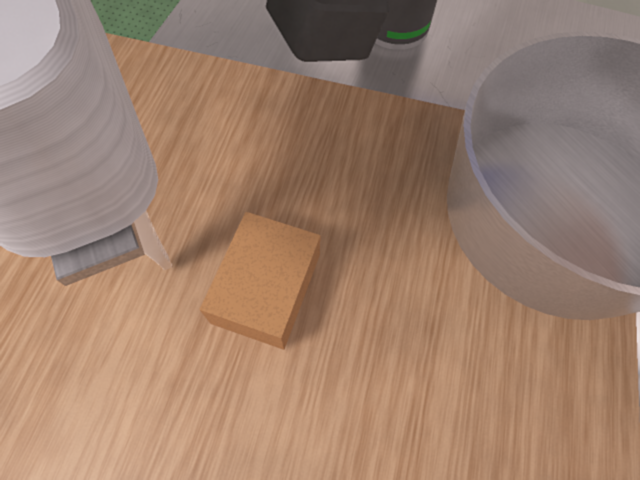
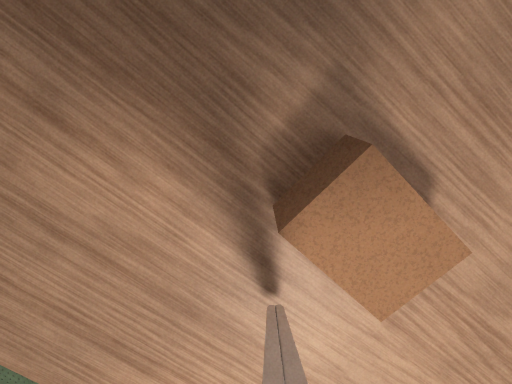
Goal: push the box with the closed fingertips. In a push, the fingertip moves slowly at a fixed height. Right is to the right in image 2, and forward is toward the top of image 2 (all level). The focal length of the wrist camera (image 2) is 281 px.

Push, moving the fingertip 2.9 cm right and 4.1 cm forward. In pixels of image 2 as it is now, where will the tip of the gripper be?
[339, 233]

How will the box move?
It slides along with almost no turn.

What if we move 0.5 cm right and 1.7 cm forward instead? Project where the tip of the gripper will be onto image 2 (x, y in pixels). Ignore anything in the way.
[285, 278]

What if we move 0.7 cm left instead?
[261, 307]
